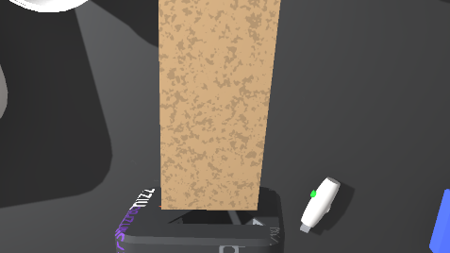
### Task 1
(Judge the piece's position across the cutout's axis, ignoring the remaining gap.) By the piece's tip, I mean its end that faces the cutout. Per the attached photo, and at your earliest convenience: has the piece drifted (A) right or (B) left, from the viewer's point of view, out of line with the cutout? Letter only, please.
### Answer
B
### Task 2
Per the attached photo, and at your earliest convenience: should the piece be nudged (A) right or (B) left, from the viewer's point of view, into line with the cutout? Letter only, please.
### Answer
A
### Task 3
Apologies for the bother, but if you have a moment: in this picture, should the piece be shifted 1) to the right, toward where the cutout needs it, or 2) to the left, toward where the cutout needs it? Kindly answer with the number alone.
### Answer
1
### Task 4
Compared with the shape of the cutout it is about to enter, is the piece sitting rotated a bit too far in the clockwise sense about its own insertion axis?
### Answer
No
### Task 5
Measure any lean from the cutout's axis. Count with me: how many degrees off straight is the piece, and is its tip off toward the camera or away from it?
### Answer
7 degrees, away from the camera.
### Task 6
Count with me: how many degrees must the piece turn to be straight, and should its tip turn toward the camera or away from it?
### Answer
7 degrees, toward the camera.
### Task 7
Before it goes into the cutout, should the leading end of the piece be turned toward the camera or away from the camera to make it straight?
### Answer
toward
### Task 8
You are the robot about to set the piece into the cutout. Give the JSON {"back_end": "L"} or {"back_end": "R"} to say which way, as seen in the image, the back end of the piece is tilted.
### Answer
{"back_end": "R"}
